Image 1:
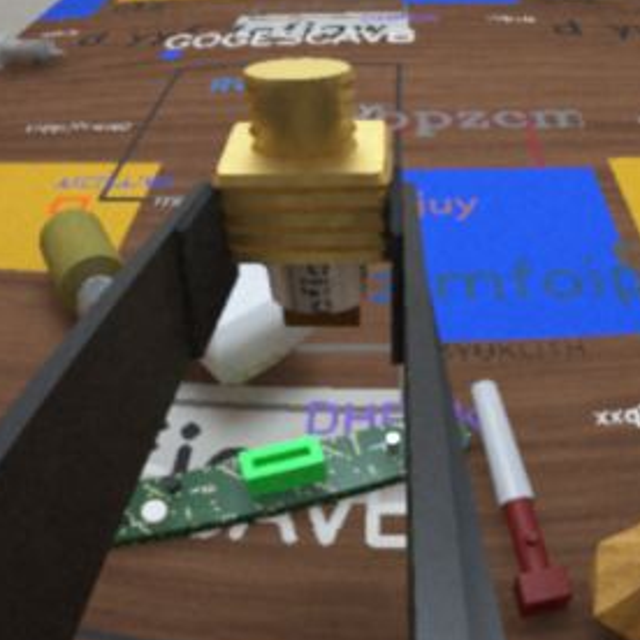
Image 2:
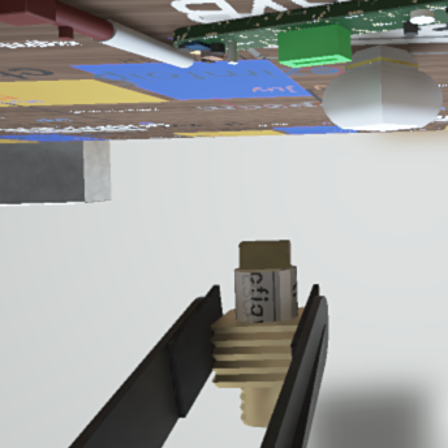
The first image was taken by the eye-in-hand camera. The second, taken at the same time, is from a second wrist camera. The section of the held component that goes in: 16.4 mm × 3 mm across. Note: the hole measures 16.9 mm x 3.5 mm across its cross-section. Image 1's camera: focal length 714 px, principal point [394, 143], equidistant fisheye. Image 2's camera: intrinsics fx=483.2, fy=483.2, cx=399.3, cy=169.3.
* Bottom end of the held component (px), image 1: [322, 322]
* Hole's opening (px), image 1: [281, 457]
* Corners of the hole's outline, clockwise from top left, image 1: [250, 458], [308, 445], [311, 454], [253, 468]
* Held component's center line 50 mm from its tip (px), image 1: [301, 118]
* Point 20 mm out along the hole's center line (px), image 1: [271, 414]
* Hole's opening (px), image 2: [315, 61]
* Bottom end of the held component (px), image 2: [264, 240]
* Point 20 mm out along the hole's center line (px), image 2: [316, 120]
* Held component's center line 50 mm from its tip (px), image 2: [269, 391]
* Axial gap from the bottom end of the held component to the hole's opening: 60 mm
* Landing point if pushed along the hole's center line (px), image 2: [259, 59]
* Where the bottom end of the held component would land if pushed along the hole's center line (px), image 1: [342, 473]

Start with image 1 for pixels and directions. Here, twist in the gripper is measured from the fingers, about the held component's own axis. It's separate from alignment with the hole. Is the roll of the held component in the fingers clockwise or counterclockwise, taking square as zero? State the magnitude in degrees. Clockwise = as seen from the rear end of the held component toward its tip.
0.0°

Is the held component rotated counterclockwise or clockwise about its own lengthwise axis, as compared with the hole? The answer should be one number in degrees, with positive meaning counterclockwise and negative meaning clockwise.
-19.0

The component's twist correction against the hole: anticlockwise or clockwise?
The twist correction is anticlockwise.

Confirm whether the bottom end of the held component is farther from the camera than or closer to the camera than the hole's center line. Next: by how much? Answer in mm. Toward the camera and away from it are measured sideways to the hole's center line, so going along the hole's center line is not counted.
Closer, 9 mm

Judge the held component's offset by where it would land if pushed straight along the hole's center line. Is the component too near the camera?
Yes

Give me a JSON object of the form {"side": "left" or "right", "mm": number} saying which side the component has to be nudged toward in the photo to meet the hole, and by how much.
{"side": "left", "mm": 16}

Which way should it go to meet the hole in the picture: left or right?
Left
